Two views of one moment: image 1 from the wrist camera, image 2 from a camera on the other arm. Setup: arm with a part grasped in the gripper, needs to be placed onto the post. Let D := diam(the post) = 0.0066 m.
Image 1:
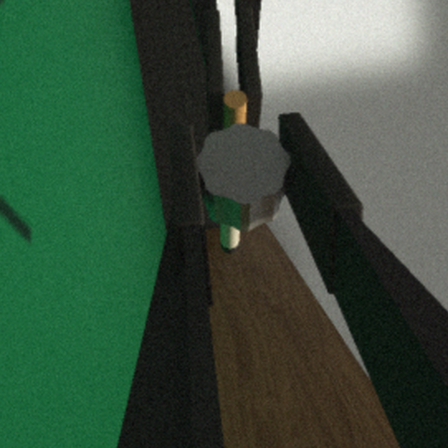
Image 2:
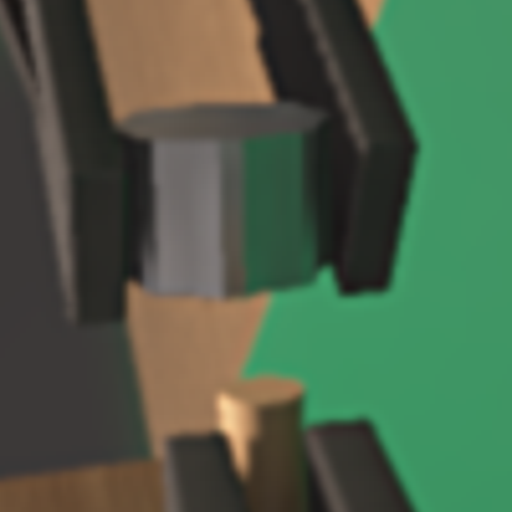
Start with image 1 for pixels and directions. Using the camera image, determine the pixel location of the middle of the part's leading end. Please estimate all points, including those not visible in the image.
(242, 192)

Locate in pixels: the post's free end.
(235, 98)

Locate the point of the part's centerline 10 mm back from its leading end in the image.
(242, 171)

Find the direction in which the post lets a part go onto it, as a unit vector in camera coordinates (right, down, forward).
[0.07, 0.55, 0.83]

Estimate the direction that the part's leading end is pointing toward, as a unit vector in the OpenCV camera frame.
[0.09, 0.58, 0.81]

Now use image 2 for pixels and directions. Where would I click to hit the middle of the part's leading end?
(223, 270)

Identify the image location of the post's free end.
(262, 390)

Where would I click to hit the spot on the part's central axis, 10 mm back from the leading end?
(220, 169)

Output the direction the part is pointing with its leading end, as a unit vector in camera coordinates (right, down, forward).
[0.05, 0.92, 0.39]

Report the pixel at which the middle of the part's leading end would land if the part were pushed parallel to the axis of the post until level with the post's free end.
(224, 293)

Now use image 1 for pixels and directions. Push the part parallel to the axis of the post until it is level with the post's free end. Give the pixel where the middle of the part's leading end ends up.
(241, 196)

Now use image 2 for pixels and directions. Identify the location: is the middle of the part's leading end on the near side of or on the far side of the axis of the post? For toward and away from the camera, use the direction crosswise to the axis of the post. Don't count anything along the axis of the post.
Far side

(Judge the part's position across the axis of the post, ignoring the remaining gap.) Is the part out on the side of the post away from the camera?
Yes

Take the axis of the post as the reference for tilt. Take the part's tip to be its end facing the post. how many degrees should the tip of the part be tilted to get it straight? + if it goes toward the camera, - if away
+1.8°

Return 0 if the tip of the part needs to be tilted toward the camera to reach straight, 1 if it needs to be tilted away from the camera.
0

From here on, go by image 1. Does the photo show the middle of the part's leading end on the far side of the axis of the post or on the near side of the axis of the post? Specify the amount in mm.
Near side, 30.8 mm

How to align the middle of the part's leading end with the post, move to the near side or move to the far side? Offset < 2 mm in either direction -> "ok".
Far side
